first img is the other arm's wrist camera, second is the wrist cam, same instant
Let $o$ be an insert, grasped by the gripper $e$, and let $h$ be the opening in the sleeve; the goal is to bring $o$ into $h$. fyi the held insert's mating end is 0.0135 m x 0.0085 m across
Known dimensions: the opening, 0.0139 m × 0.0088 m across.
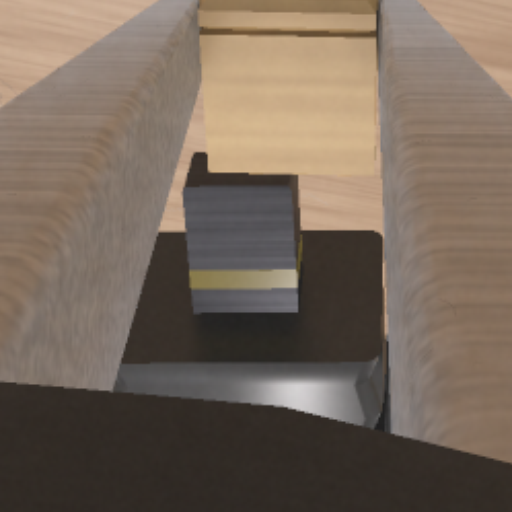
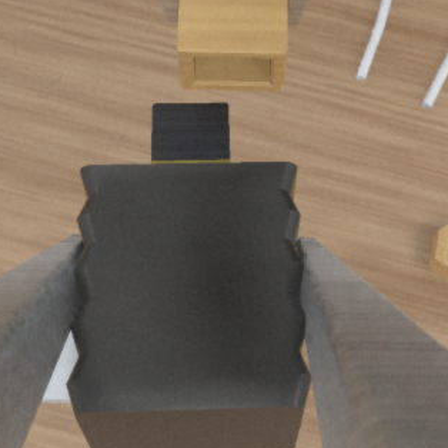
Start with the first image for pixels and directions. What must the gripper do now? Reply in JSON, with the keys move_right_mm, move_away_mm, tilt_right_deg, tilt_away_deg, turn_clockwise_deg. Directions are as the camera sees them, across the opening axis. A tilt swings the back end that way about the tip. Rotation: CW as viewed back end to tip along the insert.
{"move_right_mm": 6.9, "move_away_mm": -3.7, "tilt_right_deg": -1, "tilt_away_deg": 9, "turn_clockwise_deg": 0}

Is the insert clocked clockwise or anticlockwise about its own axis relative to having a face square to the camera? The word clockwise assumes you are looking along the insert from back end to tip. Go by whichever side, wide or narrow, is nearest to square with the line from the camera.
anticlockwise
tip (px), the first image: (240, 168)
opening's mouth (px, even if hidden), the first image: (295, 137)
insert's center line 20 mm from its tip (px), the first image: (250, 299)
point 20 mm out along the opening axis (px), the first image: (298, 259)
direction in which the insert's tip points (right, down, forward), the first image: [-0.03, -0.93, -0.37]
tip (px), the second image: (191, 116)
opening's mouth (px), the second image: (232, 72)
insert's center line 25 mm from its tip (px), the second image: (191, 238)
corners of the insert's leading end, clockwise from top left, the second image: (154, 103), (226, 102), (226, 128), (157, 129)
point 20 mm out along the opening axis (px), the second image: (230, 173)
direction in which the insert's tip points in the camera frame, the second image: [-0.04, -0.88, 0.48]
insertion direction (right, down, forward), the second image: [0.00, -0.94, 0.35]
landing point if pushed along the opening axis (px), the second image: (192, 79)
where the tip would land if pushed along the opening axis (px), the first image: (237, 120)
